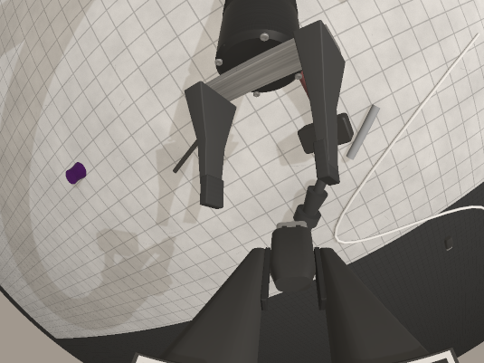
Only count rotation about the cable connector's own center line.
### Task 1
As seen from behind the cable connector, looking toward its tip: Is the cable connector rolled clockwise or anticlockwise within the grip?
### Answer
anticlockwise
